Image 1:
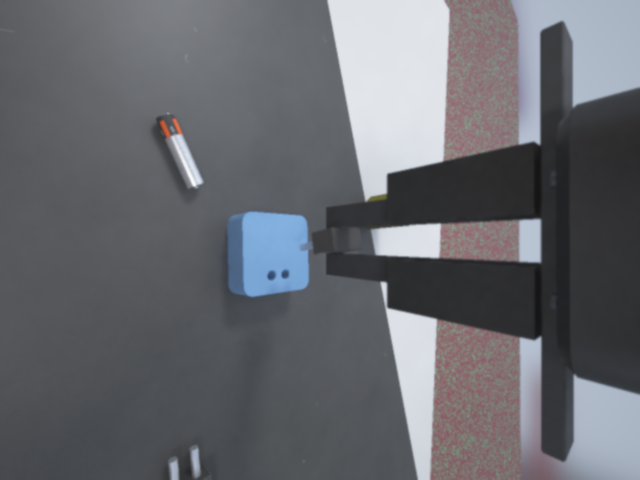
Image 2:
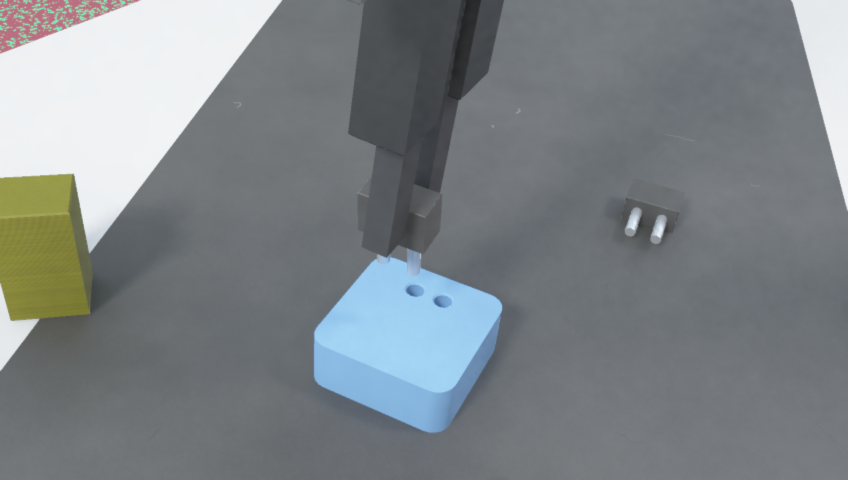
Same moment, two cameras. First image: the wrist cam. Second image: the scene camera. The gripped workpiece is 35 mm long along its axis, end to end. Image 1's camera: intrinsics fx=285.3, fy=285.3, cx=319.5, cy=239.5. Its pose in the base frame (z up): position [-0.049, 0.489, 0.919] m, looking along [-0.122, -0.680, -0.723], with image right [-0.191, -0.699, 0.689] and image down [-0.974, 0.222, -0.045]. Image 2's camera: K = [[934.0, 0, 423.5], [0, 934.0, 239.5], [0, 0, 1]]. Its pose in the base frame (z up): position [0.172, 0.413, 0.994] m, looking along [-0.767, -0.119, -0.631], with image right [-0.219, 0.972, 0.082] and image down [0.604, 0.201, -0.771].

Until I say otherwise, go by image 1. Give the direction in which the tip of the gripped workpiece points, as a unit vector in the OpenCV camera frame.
[-0.68, 0.16, 0.72]
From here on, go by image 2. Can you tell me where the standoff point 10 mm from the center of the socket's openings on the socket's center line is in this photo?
(431, 275)
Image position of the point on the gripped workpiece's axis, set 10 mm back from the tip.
(398, 245)
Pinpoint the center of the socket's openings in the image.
(429, 294)
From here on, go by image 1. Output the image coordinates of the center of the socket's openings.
(279, 275)
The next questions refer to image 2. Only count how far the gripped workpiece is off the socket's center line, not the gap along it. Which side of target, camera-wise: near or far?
Near.
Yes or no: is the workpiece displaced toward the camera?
Yes
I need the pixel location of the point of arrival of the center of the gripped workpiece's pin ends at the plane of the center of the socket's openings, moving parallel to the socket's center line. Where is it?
(393, 319)
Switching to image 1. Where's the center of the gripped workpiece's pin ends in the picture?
(309, 247)
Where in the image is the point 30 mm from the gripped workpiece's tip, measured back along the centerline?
(342, 240)
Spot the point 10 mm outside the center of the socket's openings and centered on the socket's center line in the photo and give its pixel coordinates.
(287, 275)
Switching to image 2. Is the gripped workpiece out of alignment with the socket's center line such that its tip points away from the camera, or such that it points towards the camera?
away
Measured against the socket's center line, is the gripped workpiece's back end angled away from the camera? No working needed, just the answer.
no
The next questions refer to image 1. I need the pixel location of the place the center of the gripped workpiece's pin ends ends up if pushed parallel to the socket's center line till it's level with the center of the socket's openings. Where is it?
(284, 248)
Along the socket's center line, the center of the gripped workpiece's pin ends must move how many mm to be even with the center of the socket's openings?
27.1 mm
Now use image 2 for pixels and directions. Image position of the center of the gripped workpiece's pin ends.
(398, 265)
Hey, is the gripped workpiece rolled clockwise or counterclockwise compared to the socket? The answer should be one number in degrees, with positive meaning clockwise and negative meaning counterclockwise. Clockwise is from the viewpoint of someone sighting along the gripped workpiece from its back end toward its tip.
0
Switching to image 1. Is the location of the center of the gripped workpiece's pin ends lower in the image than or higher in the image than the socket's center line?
higher
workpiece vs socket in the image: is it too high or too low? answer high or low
high
